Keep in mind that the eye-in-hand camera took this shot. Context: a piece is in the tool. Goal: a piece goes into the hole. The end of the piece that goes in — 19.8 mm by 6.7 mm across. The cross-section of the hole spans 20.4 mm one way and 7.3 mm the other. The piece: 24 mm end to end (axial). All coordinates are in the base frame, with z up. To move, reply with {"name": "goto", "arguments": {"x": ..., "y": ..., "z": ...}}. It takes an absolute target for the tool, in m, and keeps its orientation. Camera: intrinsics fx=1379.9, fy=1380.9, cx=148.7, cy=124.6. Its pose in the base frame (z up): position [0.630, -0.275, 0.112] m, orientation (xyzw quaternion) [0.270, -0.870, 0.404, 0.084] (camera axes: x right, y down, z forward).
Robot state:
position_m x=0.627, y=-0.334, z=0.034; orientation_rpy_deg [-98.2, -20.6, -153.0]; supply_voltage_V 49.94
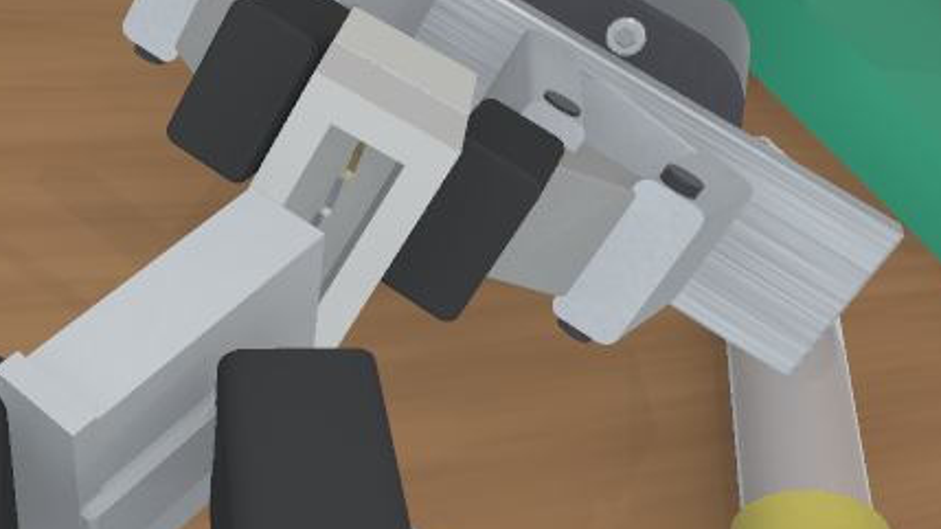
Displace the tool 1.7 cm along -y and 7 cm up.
{"name": "goto", "arguments": {"x": 0.627, "y": -0.351, "z": 0.104}}
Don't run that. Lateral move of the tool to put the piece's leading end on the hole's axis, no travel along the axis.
{"name": "goto", "arguments": {"x": 0.626, "y": -0.333, "z": 0.030}}
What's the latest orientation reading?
[-98.2, -20.6, -153.0]
